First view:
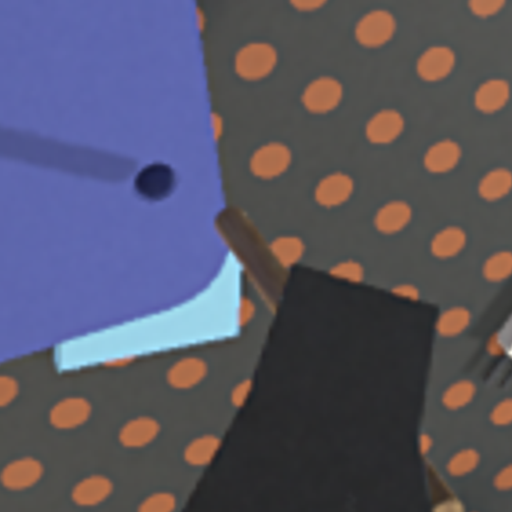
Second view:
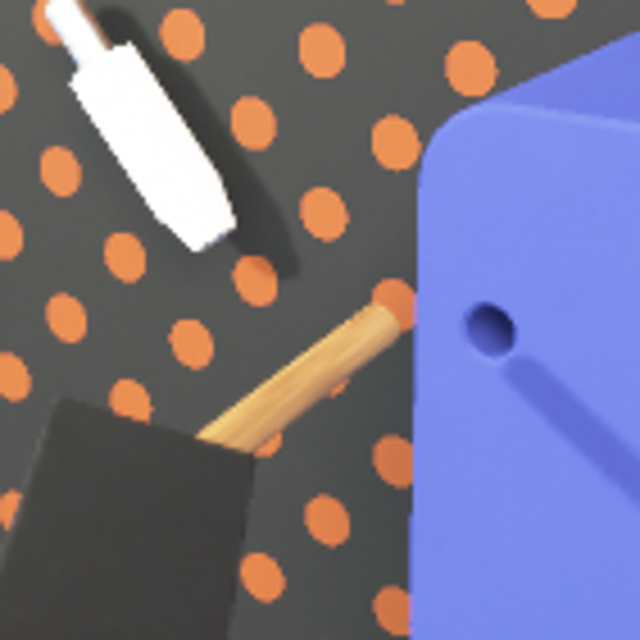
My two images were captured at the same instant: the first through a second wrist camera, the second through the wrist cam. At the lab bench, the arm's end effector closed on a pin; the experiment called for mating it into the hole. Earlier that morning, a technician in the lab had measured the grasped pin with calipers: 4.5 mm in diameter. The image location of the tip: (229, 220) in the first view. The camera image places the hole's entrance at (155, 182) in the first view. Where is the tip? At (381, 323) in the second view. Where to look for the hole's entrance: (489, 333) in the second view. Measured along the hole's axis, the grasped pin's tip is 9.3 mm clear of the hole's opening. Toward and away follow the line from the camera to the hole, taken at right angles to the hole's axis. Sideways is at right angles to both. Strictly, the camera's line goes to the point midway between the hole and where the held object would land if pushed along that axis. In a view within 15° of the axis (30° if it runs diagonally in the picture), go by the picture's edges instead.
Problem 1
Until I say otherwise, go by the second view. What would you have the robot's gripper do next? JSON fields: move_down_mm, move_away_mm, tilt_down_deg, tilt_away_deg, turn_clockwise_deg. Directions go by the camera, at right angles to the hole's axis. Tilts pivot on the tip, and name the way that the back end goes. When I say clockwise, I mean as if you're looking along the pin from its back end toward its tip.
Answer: {"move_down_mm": 6.7, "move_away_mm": -4.4, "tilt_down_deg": -4, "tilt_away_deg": -8, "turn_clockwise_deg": 0}
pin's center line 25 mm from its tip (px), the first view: (293, 309)
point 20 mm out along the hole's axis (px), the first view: (192, 270)
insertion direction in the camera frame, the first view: [-0.46, -0.51, 0.73]
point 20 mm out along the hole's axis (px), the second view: (394, 396)
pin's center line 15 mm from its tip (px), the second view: (295, 390)
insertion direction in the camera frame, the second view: [0.46, -0.21, 0.86]
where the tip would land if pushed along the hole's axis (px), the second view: (425, 297)
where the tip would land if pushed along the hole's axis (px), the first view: (211, 181)
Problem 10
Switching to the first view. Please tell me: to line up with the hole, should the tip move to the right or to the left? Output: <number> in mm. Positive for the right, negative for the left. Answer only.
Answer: -6.9
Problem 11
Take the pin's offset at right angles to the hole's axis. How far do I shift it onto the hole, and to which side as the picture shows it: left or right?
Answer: 6.9 mm to the left
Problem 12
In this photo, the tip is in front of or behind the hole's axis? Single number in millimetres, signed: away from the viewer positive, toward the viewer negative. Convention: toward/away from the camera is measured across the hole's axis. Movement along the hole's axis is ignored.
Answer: 4.0
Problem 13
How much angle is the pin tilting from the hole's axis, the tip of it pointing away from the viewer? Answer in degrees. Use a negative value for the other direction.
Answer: 8
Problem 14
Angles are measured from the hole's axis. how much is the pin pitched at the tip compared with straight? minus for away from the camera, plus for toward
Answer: -8°
